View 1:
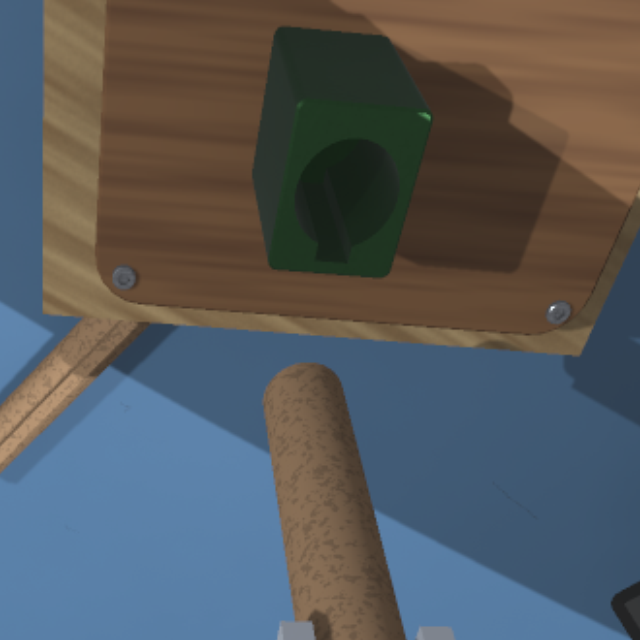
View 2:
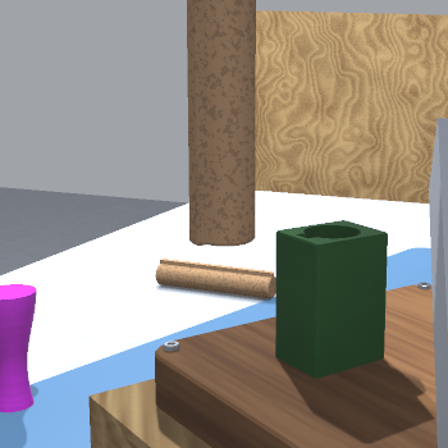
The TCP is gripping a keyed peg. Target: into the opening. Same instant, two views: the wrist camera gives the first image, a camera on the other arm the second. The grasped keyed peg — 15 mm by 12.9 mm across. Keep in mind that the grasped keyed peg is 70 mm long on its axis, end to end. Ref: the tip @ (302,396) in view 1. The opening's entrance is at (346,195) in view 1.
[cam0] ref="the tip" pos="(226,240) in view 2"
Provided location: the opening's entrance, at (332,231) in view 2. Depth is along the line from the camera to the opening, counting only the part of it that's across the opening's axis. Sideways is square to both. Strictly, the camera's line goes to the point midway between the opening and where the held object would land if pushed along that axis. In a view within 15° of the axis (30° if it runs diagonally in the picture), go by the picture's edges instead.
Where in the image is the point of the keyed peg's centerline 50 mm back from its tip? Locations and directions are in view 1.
(344,609)

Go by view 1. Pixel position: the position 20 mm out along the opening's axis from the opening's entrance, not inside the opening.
(368,259)

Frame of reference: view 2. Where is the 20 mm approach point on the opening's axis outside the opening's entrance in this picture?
(333,152)

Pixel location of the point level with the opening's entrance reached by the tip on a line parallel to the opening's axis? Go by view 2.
(226,248)

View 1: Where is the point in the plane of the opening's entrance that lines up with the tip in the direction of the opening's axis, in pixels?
(301,389)

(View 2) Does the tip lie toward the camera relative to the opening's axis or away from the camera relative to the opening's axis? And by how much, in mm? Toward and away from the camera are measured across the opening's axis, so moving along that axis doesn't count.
Toward, 17 mm

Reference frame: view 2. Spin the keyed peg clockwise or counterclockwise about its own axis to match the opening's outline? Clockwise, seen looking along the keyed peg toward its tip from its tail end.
Clockwise
